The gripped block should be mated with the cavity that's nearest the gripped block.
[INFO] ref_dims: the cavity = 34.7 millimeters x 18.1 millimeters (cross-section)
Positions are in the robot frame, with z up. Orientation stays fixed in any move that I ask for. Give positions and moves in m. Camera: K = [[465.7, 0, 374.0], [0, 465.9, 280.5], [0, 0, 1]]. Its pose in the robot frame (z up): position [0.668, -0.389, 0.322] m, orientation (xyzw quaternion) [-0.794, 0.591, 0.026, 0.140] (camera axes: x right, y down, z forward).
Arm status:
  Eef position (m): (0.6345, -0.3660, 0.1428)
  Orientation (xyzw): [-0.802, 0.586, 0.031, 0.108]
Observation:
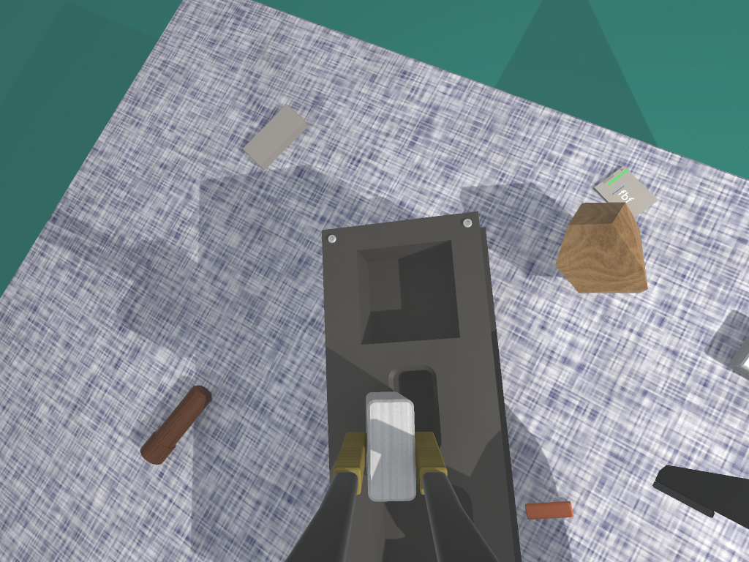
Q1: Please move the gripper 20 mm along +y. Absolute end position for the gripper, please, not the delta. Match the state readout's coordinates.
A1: (0.6345, -0.3460, 0.1428)
